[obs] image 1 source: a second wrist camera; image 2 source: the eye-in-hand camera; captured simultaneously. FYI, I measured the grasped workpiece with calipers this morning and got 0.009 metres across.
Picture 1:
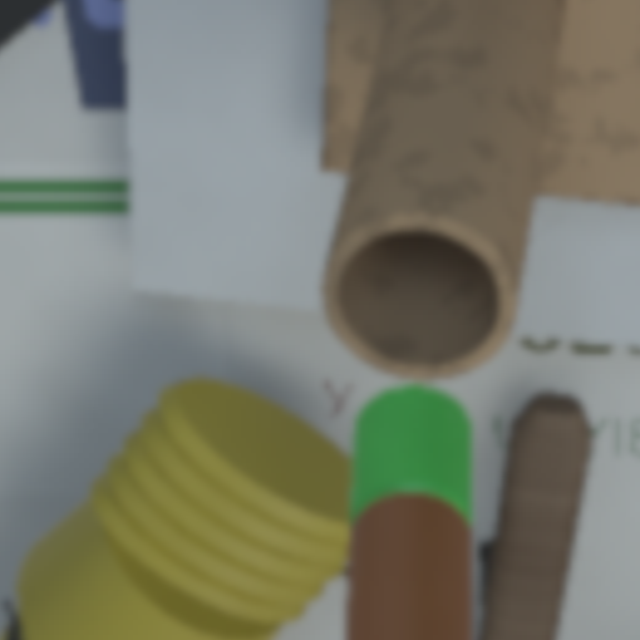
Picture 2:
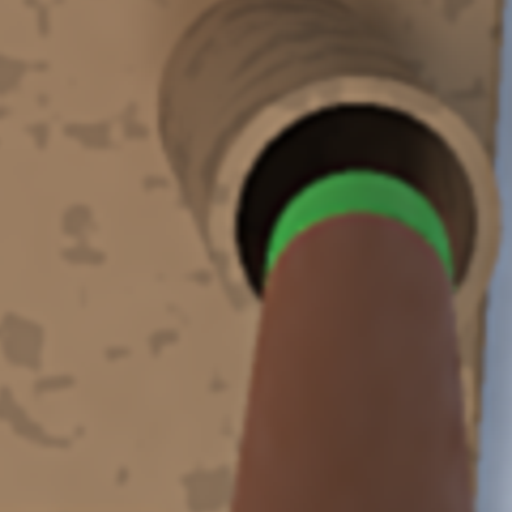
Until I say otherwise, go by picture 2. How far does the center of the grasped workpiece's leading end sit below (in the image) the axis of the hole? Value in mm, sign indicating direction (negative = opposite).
-0.6
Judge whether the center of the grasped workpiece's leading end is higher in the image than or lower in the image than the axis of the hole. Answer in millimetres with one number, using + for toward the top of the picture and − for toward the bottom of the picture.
0.6
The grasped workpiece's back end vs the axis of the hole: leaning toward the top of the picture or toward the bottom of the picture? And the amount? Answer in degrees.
0 deg
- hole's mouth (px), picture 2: [356, 226]
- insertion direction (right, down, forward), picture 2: [-0.10, -0.34, 0.94]
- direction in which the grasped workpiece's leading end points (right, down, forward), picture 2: [0.01, -0.34, 0.94]
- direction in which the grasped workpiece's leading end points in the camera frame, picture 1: [0.05, -0.77, 0.64]
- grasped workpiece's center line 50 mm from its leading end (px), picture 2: [353, 479]
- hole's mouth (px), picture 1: [418, 299]
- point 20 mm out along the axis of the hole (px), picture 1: [386, 461]
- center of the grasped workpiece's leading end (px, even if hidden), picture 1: [413, 424]
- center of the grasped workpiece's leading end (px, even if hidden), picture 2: [359, 260]
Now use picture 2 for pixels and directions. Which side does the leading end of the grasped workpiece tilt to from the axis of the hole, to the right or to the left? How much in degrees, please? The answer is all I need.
right, 6 deg
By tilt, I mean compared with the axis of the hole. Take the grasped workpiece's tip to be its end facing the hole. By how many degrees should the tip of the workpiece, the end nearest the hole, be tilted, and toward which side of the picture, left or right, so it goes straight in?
6° to the left
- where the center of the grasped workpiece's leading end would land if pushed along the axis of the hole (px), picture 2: [330, 215]
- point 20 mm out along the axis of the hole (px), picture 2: [399, 290]
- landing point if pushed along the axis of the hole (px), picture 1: [435, 307]
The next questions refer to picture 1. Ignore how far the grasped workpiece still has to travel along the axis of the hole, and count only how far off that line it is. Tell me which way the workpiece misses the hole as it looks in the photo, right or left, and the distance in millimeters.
Right, 1.4 millimeters
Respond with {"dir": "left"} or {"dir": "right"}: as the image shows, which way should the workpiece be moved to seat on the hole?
{"dir": "left"}
